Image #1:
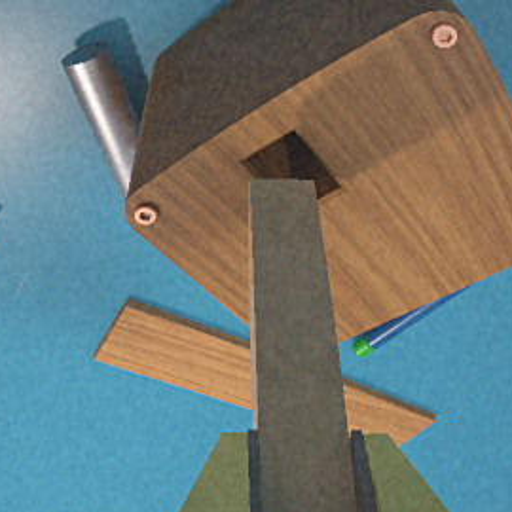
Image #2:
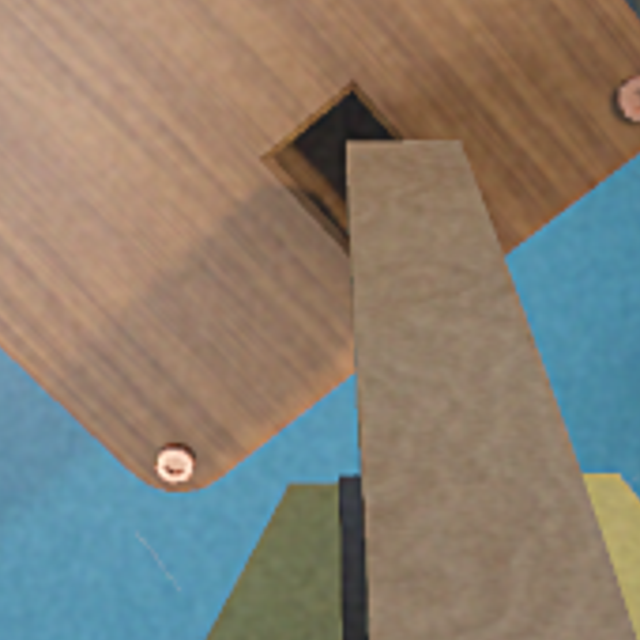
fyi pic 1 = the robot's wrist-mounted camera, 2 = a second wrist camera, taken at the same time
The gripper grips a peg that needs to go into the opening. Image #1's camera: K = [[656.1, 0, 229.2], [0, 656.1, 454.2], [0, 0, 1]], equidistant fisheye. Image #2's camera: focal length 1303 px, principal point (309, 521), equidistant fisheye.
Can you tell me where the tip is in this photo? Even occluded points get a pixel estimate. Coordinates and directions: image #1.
(279, 216)

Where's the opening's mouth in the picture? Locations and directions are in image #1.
(294, 175)

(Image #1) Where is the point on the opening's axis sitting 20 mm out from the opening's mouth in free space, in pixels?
(302, 237)

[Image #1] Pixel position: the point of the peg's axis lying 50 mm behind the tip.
(296, 442)

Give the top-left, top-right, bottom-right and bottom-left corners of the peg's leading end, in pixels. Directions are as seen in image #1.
(249, 178), (313, 180), (306, 250), (247, 249)

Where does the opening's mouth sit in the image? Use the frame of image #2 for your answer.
(362, 183)

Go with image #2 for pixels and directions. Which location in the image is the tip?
(404, 222)

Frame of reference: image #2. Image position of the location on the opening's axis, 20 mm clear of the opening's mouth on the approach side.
(368, 240)

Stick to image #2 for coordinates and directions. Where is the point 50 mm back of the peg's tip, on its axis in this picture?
(444, 450)

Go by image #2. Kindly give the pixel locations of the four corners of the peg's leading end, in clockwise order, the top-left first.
(345, 143), (459, 139), (460, 298), (351, 302)

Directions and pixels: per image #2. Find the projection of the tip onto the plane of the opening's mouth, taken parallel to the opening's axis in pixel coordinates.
(397, 184)

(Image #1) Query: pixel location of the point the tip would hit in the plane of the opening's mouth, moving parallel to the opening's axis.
(275, 174)

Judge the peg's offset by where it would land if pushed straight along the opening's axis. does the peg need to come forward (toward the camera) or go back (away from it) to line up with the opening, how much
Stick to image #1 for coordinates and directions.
back, 0.8 mm

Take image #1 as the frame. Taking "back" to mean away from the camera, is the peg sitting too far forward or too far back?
too far forward

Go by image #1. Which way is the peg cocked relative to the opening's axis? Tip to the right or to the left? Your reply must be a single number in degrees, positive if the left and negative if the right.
0

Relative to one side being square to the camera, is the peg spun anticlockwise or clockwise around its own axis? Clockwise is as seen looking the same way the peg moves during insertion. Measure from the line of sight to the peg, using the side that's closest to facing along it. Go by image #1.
clockwise

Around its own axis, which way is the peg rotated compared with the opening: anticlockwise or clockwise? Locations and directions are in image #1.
clockwise

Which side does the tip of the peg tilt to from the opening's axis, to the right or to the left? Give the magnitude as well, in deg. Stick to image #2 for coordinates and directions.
0 degrees

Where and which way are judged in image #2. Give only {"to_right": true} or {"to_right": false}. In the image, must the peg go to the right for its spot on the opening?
{"to_right": false}
